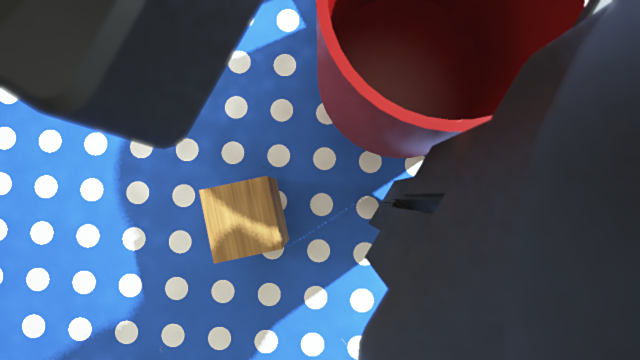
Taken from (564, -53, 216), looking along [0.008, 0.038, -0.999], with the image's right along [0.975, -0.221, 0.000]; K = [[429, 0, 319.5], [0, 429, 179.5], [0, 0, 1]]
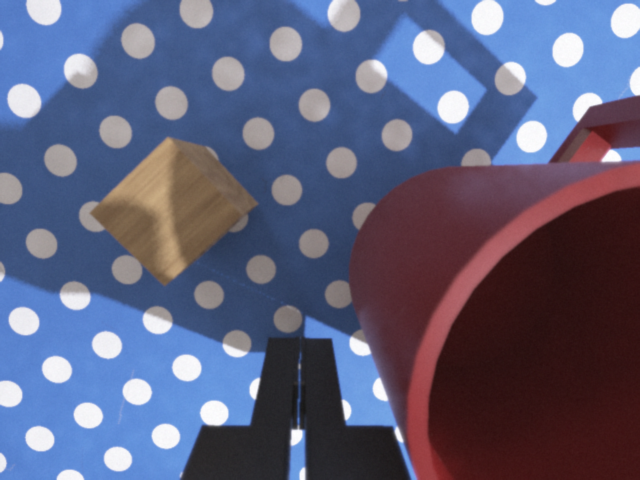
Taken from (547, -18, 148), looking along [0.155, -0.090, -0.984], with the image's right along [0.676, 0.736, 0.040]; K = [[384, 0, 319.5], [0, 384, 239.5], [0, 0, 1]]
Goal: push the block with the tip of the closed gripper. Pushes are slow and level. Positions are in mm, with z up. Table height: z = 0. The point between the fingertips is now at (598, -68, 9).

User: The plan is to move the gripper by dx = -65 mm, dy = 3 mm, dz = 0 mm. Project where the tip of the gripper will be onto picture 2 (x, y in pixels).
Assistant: (182, 229)

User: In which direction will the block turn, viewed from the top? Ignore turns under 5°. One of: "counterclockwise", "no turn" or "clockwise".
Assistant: clockwise
